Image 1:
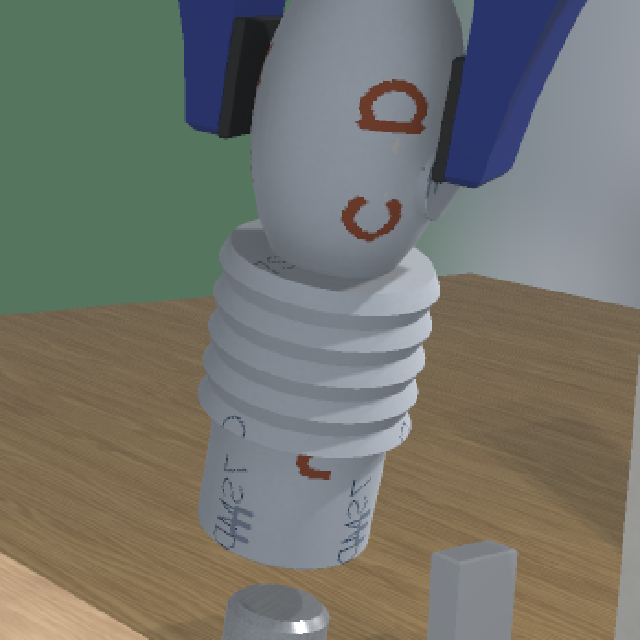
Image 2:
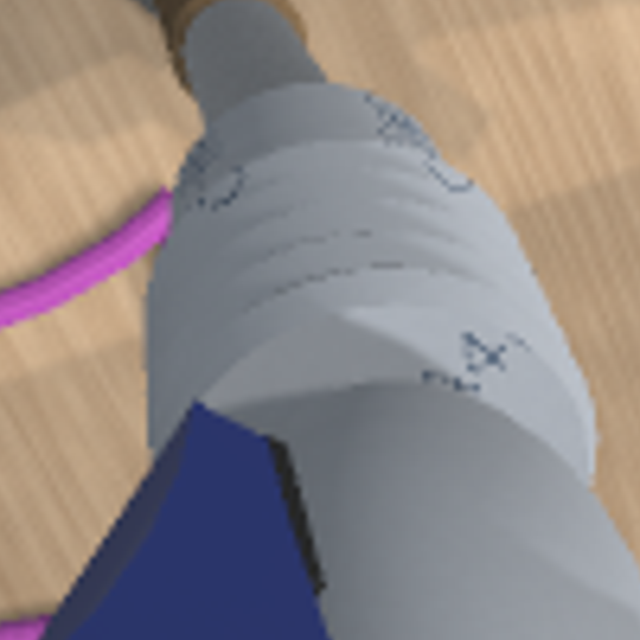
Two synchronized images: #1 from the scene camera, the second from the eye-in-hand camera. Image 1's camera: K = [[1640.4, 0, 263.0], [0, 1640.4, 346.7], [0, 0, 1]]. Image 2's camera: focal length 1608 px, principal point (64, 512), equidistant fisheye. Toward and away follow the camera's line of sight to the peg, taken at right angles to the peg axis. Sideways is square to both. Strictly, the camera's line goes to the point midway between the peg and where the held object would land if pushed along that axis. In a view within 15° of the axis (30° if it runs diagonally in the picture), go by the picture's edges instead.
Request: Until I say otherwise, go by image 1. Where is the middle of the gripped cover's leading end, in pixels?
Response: (282, 524)

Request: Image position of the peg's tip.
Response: (280, 601)

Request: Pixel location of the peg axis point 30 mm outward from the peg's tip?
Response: (313, 404)

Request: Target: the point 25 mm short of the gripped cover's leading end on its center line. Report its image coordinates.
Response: (312, 365)

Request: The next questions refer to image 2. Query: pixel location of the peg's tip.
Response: (307, 191)

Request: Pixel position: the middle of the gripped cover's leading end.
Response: (311, 214)

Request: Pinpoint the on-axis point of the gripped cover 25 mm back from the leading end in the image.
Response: (349, 362)

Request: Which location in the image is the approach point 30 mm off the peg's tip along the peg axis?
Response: (359, 304)

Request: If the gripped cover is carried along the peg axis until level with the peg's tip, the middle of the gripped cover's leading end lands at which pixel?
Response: (295, 177)

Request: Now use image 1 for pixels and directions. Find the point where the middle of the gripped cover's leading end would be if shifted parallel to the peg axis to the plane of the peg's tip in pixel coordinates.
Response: (270, 597)

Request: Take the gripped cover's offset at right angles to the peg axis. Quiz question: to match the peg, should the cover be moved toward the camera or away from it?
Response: Toward it

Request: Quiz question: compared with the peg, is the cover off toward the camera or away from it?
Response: Away from it

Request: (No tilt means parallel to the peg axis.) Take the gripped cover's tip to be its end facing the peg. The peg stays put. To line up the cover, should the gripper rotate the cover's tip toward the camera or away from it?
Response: Rotate the tip 8° toward the camera.

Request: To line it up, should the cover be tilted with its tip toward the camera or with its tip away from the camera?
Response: Tilt it 8° with its tip toward the camera.

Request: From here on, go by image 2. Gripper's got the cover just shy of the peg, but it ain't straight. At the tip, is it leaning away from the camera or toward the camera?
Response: Toward

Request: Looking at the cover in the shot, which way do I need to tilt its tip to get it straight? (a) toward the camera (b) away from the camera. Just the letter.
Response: b
